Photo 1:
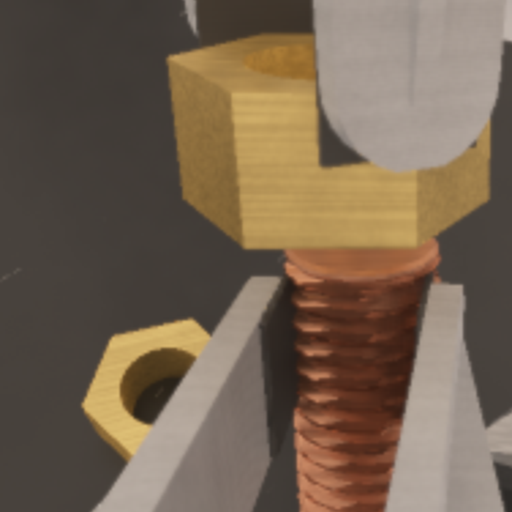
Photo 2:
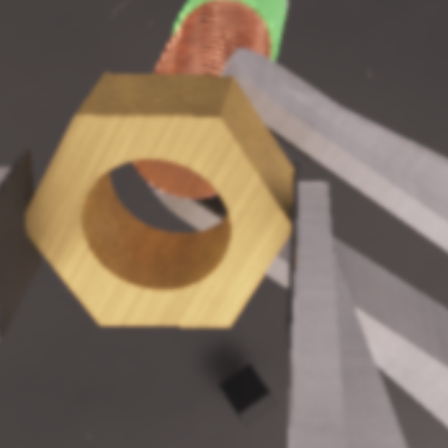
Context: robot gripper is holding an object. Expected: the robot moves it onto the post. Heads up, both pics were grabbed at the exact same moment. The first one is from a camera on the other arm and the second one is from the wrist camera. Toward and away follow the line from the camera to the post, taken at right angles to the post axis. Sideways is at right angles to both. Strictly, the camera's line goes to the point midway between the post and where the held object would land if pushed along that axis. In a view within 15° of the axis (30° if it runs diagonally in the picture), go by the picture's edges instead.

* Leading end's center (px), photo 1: (339, 200)
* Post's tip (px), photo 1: (362, 242)
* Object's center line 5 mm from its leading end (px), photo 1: (337, 168)
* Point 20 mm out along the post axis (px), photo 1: (358, 111)
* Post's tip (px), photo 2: (187, 145)
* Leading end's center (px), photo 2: (176, 174)
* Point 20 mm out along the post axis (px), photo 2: (170, 191)
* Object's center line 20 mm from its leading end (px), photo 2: (157, 225)
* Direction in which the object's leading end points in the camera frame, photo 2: [0.01, -0.45, 0.89]
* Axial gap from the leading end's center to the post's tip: 6.7 mm
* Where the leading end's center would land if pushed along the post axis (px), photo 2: (181, 159)
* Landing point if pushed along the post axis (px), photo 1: (340, 243)
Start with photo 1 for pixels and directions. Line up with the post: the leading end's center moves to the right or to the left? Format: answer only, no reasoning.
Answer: Right
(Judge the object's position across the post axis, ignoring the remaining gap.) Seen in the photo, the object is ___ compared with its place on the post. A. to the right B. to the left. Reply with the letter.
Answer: B
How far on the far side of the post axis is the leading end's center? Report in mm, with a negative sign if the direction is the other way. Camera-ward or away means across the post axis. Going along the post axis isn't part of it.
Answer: -0.3
